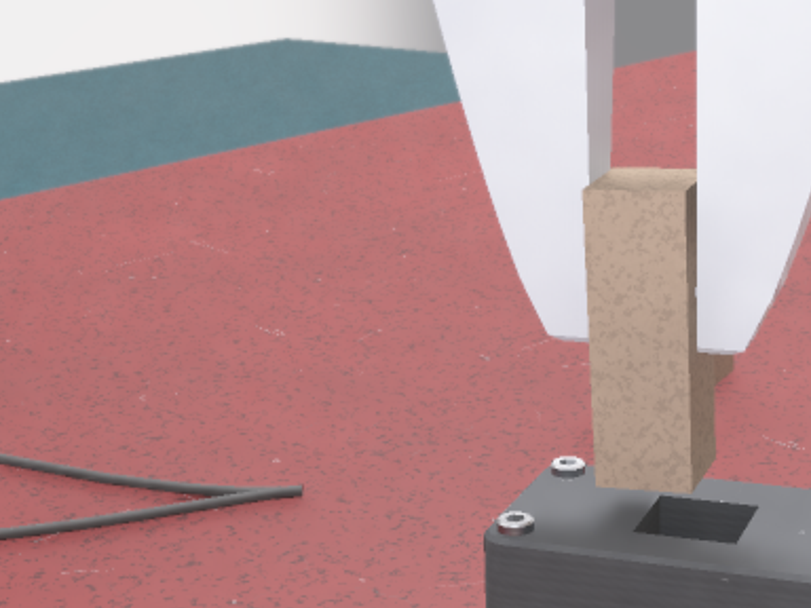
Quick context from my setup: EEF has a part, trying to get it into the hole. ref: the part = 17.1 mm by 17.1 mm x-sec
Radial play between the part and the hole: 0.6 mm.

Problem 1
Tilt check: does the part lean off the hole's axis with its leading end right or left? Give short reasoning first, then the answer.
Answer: Leading end at [656, 472]
50 mm back along its center line: [647, 188]
If it were straight, that would be at [660, 187]
The difference has a component of 13.2 px left
At about 6.1 px/mm, that's 13.2 / 6.1 = 2.2 mm
Its upper end leans asin(2.2 / 50) = 3° that way, so its leading end points right
Answer: Right
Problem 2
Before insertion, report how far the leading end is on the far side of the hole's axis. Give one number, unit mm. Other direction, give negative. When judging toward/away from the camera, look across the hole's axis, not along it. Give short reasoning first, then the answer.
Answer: Leading end at [656, 472], hole at [696, 518]
Gap along the axis ≈ 8.0 mm
Pushed straight in, it lands at [655, 515]
Its miss has a component of 3.1 px farther from the camera
Scale that way ≈ 2.13 px/mm
Offset = 3.1 / 2.13 = 1.5 mm
Answer: 1.5
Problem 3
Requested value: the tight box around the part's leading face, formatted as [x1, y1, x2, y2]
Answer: [595, 452, 715, 493]
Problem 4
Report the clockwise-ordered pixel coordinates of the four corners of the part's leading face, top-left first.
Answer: [623, 452], [715, 458], [691, 493], [595, 486]
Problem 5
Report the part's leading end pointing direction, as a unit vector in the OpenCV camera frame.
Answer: [0.05, 0.92, 0.39]
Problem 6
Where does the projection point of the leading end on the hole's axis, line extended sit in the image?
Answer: [698, 476]
